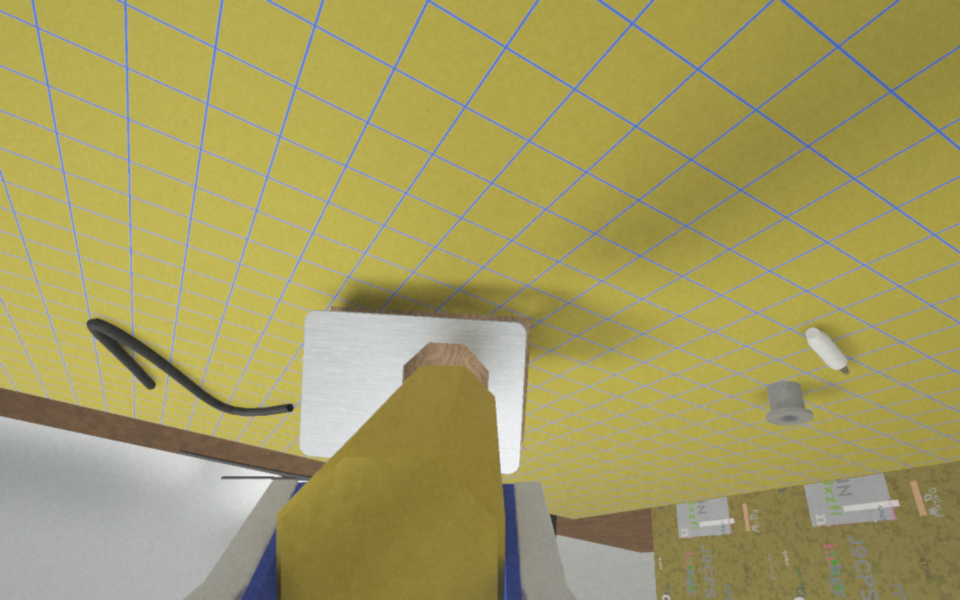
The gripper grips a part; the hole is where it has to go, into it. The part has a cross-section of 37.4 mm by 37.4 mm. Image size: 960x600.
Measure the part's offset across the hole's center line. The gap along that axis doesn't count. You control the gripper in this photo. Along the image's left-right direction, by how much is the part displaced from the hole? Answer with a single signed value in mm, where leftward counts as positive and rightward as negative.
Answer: -6.5 mm
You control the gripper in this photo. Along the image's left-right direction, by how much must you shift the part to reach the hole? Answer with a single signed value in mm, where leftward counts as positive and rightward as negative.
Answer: +6.5 mm
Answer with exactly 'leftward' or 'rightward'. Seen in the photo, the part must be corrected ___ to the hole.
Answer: leftward
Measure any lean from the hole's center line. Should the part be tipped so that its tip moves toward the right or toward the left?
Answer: Its tip should move toward the right.
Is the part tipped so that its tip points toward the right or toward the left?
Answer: Its tip points toward the left.
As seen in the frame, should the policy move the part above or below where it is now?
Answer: Above
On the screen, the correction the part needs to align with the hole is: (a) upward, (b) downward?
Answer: (a) upward
